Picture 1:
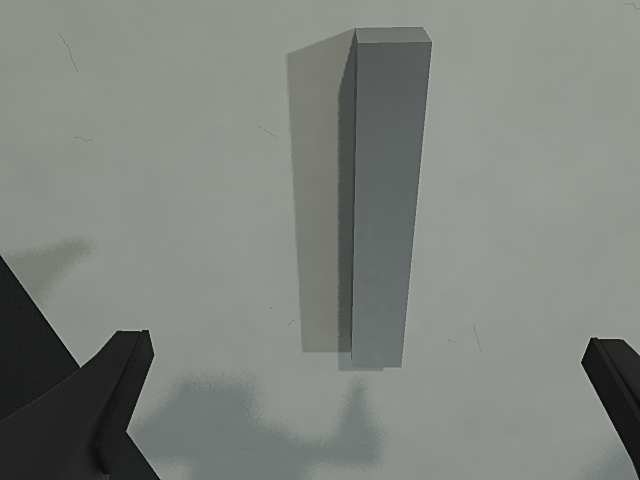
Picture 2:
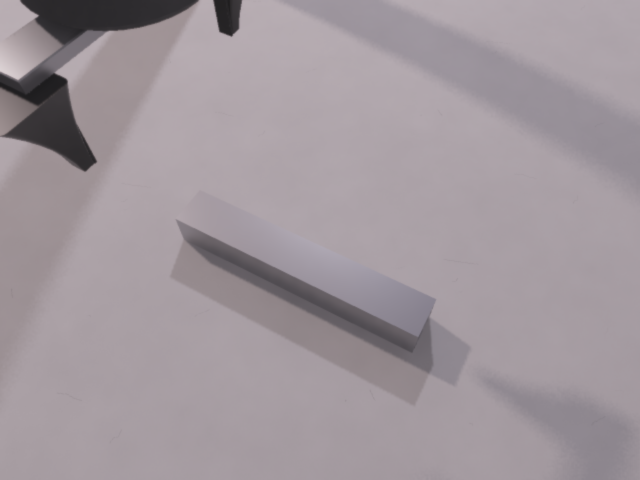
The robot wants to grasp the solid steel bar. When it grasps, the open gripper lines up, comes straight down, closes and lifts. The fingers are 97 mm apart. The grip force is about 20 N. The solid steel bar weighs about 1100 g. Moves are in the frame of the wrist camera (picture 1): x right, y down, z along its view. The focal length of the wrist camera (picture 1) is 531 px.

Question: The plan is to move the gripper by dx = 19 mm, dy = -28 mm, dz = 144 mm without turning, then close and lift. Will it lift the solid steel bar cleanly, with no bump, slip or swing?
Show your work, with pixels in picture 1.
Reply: Open fingertips: (282, 230) and (477, 233)
Their height above the table: 20 mm
Way in: clear.
The fingers overlap it by 6 mm from their tips.
Width at the pads: 28 mm
Once gripped, the pads press on it head-on.
Weight: about 1100 g
Center of mass: (381, 222), 1 mm horizontally from the middle of where it's gripped
The pads can hold that.
Answer: Yes.

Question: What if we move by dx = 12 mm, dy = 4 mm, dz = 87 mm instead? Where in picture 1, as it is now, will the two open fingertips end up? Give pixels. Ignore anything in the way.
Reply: (253, 308) and (503, 312)

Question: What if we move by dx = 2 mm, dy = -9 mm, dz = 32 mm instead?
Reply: (195, 287) and (535, 293)

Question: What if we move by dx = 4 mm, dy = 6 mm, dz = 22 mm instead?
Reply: (192, 349) and (558, 355)

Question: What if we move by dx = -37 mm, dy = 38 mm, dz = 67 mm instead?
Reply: (107, 414) and (384, 419)

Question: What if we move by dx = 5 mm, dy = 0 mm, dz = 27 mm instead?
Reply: (200, 323) and (554, 329)

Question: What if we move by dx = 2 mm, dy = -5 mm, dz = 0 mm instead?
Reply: (161, 320) and (594, 327)
